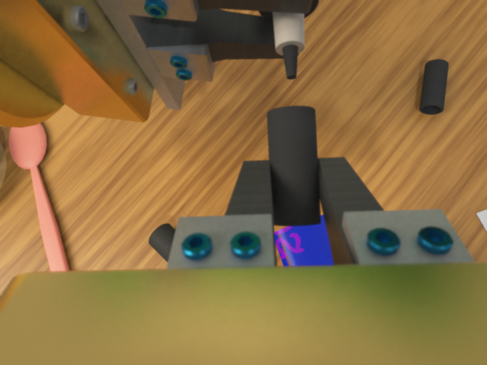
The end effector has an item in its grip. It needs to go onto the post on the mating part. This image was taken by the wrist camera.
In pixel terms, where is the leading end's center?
[290, 111]
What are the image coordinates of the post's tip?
[291, 77]
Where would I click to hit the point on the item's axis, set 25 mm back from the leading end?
[295, 211]
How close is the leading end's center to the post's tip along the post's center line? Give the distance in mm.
8 mm
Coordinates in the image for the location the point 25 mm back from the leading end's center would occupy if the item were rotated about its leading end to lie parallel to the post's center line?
[295, 211]
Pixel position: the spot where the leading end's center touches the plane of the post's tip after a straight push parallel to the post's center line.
[289, 80]
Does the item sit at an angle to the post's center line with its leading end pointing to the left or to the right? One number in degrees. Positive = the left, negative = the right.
0
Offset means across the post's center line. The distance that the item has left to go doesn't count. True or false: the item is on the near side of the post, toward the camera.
False
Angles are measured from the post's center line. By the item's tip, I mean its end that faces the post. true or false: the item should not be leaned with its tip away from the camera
false
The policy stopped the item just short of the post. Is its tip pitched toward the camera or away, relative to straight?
Its tip is pitched toward the camera.
